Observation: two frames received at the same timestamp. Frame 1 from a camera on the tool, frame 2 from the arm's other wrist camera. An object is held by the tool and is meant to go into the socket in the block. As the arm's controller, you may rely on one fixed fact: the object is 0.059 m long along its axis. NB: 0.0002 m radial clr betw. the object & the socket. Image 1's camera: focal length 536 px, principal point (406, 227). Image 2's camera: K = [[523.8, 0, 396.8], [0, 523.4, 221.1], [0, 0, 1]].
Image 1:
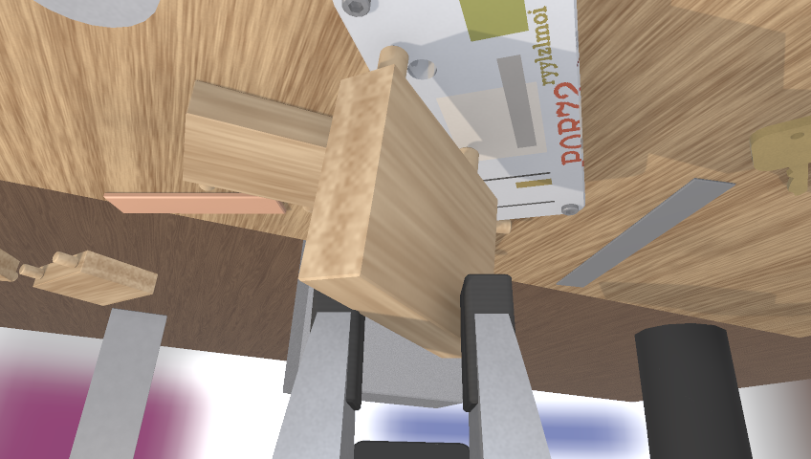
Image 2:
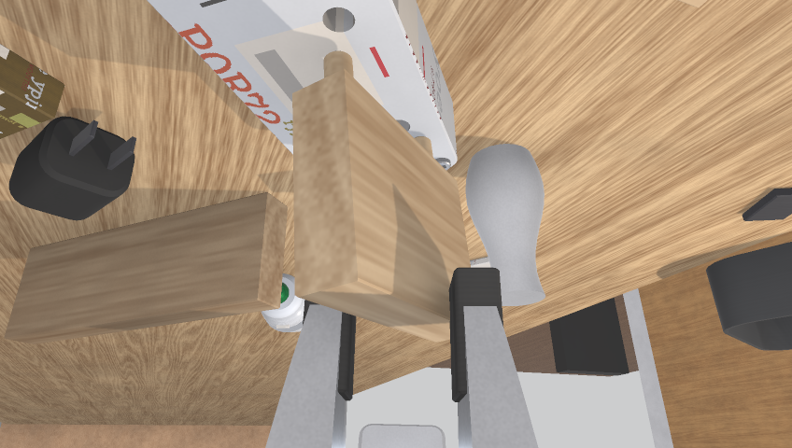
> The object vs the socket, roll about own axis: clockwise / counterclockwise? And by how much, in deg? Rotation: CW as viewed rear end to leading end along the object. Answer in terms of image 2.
Counterclockwise, 11 degrees
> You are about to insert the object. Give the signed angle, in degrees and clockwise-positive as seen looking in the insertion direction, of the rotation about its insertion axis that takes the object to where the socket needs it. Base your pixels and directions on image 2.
+11°
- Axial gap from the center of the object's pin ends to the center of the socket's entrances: 1.9 mm
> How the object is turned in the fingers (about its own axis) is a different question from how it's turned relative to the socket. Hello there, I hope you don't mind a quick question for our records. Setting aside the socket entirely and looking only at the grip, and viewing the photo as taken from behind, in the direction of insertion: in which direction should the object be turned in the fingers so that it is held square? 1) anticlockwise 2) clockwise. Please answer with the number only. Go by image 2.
2
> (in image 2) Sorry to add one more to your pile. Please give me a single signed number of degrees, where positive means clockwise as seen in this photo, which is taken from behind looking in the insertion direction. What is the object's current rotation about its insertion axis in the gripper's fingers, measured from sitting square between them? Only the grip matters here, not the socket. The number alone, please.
-29
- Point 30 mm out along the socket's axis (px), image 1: (442, 216)
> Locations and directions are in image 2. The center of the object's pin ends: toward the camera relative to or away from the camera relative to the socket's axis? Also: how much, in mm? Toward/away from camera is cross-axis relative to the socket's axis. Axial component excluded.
Away, 7.8 mm
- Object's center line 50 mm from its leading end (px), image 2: (401, 278)
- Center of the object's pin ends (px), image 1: (435, 109)
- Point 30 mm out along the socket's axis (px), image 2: (372, 181)
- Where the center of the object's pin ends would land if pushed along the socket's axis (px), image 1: (435, 103)
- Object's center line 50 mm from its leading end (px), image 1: (414, 285)
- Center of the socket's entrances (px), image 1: (444, 121)
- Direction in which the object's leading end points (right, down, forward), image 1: [0.12, -0.90, 0.42]
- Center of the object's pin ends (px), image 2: (383, 105)
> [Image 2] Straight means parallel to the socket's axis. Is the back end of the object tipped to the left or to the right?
right
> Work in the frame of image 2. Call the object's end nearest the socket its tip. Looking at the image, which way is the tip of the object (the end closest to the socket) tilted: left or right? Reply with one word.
left
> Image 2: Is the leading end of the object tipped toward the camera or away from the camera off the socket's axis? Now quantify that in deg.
0 degrees
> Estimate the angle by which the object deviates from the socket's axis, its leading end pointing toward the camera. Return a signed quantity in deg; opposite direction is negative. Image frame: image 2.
0
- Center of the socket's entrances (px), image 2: (372, 81)
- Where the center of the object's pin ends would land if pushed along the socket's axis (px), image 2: (383, 99)
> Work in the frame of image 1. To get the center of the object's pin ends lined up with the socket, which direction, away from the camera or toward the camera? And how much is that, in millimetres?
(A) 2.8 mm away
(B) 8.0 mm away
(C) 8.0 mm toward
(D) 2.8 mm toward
B
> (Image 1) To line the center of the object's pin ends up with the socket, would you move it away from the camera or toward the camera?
Away
